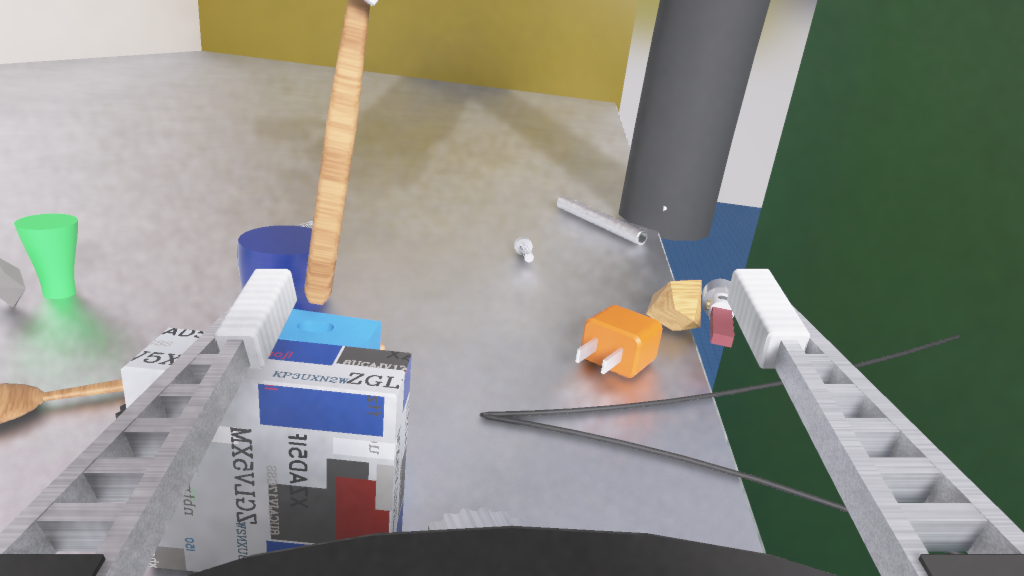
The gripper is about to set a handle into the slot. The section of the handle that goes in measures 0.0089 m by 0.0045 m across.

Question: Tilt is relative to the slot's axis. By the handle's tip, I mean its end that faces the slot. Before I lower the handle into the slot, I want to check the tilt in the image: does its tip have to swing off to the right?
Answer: Yes
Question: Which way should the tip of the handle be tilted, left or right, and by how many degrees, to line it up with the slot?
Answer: Right, 7.3 degrees
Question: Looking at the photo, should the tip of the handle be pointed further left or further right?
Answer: It should be pointed further right.
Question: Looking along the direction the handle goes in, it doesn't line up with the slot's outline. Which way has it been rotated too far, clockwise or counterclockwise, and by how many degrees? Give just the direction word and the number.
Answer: counterclockwise 12.3
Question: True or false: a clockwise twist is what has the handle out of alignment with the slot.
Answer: False
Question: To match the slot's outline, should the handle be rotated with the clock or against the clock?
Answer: with
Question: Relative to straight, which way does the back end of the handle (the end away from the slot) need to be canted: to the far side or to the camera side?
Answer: Far side
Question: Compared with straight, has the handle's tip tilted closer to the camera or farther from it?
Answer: Farther from the camera.
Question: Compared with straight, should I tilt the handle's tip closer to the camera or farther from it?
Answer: Closer to the camera.
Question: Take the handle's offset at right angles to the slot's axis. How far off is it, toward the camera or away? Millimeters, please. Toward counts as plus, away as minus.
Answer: +2.2 mm
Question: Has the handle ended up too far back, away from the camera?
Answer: No
